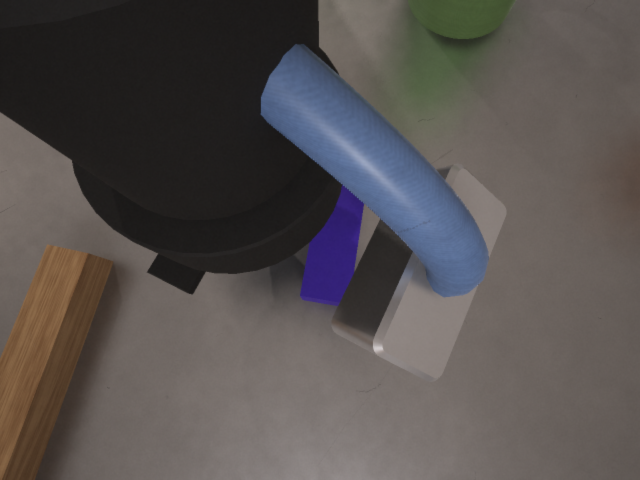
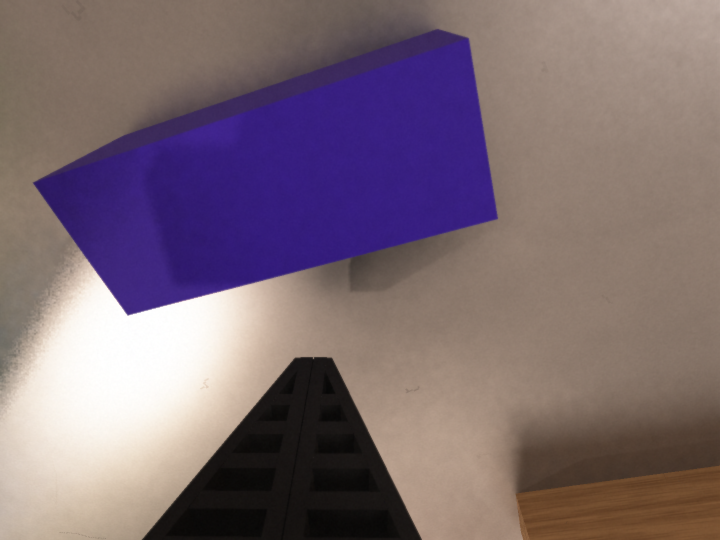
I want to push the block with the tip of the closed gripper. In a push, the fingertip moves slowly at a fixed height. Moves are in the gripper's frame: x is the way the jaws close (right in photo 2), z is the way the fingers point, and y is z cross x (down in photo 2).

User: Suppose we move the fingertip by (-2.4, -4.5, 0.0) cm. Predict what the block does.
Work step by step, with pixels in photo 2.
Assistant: The push goes from (314, 369) to (143, 152).
In photo 2, it goes mostly up.
The center of mass is at (283, 171). Projected to the push's height, it's at (281, 176).
The push's line passes left of the center of mass.
Pushing up, left of the center of mass, turns it clockwise.
Answer: It slides, and turns clockwise by about 40° (seen from above).
